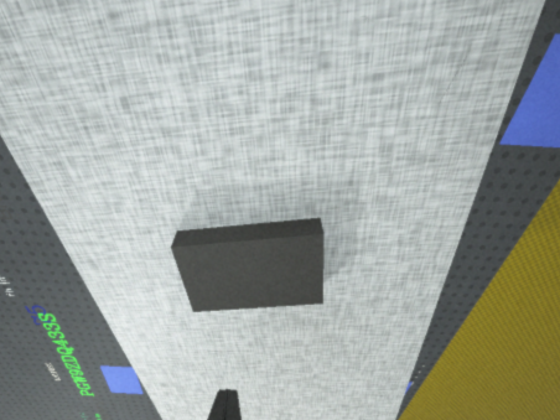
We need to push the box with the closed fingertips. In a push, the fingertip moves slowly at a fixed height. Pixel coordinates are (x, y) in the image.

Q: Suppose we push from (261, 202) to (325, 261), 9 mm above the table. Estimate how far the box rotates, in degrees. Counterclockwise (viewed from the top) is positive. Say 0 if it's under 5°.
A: -27
